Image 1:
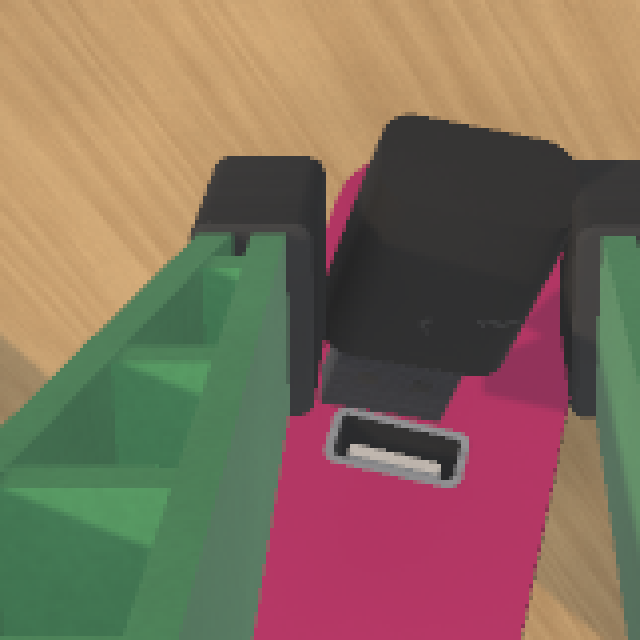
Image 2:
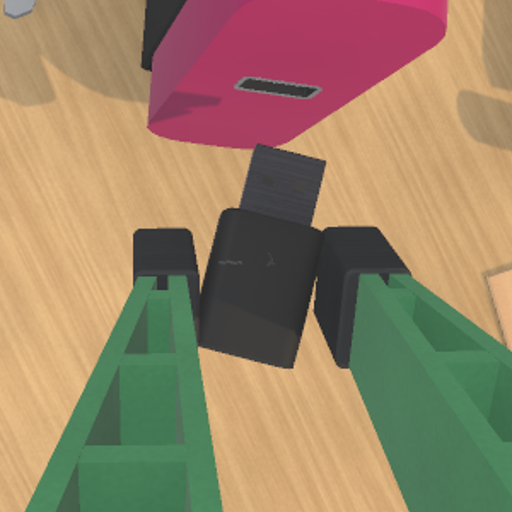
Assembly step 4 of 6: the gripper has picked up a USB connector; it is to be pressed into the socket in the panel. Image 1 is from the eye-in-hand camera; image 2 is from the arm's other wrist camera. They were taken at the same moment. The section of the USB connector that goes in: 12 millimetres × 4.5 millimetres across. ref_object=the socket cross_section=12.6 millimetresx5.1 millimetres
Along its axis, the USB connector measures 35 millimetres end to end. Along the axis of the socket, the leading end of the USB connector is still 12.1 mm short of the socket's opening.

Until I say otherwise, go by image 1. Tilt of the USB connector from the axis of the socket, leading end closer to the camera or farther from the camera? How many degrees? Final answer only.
Farther, 1°
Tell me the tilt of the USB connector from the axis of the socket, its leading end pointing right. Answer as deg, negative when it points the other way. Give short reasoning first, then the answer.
Leading end at x=381, y=394
30 mm back along its center line: x=465, y=206
If it were straight, that would be at x=404, y=191
The difference has a component of 62.3 px right
At about 11.75 px/mm, that's 62.3 / 11.75 = 5.3 mm
Its back end leans asin(5.3 / 30) = 10° that way, so its leading end points left
Final answer: -10
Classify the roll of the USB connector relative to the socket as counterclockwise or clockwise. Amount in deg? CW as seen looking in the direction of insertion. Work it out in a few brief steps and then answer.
Across its leading end, its midline runs from x=320, y=384 to x=440, y=404
Matched to the socket, that would run from x=322, y=374 to x=439, y=414
So it's rolled about 11° counterclockwise
Final answer: Counterclockwise, 11°
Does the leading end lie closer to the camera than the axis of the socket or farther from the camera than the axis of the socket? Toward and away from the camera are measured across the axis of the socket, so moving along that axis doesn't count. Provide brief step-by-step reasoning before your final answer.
Image 1: leading end at x=381, y=394, socket at x=397, y=447
Image 2: leading end at x=289, y=155, socket at x=277, y=88
Let g be the gap along the axis, d the offset away from image 1's camera, and s the offset to the right in image 1
s ≈ -2.3 mm
In image 1 it looks 4.8 mm out along the axis: 0.55 g + 0.83 d + 0.01 s = 4.8
In image 2 it looks 10.9 mm out along the axis: 0.95 g + 0.32 d - 0.07 s = 10.9
Solving: g = 12.0 mm, d = -2.2 mm
Final answer: Closer
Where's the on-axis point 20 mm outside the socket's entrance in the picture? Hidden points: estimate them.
x=413, y=330
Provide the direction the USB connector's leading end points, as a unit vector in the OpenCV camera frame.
[-0.28, 0.58, 0.76]
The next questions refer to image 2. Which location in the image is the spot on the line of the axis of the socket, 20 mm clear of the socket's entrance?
x=269, y=202
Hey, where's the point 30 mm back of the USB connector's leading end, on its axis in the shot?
x=246, y=327
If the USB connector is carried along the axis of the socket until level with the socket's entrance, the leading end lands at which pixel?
x=294, y=85
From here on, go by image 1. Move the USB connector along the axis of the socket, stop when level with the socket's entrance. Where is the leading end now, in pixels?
x=373, y=462
